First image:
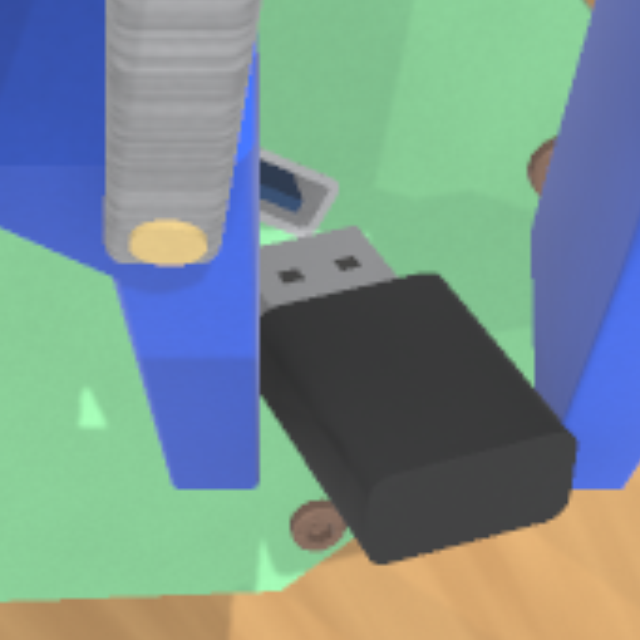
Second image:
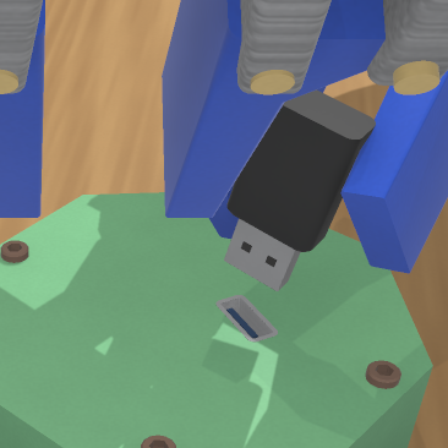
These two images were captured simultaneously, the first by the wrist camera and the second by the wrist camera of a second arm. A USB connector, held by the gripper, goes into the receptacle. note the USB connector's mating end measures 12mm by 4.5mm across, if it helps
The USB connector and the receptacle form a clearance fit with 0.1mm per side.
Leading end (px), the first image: (294, 259)
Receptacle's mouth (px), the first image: (262, 186)
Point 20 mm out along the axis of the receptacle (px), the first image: (304, 307)
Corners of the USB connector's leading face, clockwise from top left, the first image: (230, 250), (356, 223), (355, 267), (231, 295)
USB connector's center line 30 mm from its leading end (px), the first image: (437, 452)
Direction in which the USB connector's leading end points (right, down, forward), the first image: [-0.36, -0.68, 0.64]
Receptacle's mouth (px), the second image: (246, 317)
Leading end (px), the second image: (255, 271)
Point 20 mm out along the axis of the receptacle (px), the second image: (258, 233)
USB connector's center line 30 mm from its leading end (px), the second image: (307, 139)
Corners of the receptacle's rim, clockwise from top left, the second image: (219, 303), (240, 297), (273, 332), (252, 339)
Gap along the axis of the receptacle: 12.0 mm
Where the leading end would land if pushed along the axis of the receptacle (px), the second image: (248, 320)
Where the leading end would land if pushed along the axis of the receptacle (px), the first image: (269, 189)
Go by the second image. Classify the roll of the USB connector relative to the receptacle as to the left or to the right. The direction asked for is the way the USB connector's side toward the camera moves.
Right
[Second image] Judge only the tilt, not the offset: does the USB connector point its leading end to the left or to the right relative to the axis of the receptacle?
Left
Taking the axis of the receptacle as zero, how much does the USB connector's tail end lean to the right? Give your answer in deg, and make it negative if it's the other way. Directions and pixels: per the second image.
10
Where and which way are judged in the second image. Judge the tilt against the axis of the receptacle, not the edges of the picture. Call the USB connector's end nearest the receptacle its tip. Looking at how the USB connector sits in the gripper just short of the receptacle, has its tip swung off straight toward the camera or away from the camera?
Its tip has swung 4° away from the camera.
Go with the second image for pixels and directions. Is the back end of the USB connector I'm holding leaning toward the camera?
Yes.
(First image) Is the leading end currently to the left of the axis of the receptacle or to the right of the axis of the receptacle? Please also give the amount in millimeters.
Right, 0.5 mm
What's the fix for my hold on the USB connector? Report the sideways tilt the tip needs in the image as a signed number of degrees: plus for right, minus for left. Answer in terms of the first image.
11°
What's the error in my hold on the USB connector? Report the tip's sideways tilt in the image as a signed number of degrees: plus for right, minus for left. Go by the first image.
-11°
